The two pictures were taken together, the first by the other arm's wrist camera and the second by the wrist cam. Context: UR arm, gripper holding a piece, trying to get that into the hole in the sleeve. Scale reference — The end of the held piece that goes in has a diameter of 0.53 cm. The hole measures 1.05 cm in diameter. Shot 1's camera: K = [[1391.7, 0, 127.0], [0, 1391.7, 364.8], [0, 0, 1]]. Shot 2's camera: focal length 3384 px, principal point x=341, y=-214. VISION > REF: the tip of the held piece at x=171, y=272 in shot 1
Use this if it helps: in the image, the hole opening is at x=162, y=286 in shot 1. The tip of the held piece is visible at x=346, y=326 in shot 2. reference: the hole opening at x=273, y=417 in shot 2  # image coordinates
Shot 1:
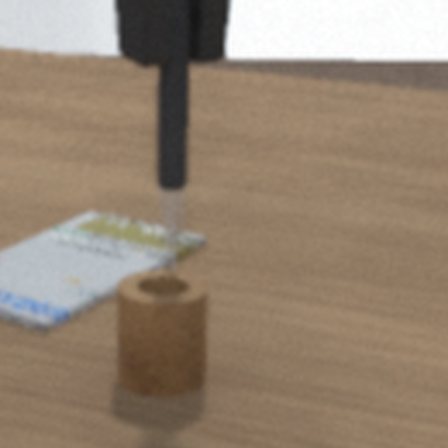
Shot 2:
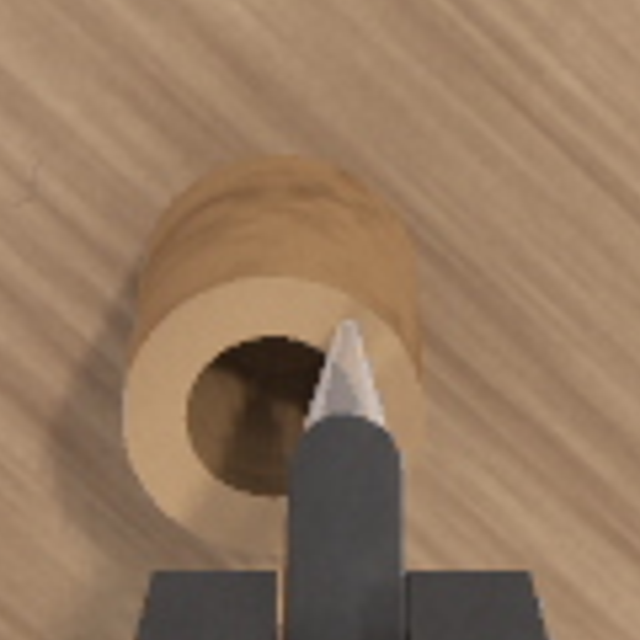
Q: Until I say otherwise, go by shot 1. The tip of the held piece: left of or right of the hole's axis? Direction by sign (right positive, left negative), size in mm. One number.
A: 1.6

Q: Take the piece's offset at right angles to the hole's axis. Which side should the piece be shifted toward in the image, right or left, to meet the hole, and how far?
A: Left, 1.6 mm

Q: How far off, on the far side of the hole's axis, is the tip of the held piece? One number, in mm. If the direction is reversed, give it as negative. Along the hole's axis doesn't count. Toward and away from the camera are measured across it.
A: 7.2

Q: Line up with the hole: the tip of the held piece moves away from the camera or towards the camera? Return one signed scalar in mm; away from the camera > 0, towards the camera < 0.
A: -7.2

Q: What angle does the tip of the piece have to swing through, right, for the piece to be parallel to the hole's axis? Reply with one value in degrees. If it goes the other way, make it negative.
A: -1
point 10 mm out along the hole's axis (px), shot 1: x=163, y=238
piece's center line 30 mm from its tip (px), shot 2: x=343, y=563
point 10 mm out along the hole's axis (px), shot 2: x=269, y=494
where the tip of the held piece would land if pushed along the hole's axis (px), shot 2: x=346, y=325
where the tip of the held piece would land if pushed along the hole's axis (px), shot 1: x=171, y=273

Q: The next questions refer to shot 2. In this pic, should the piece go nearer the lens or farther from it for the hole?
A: Farther
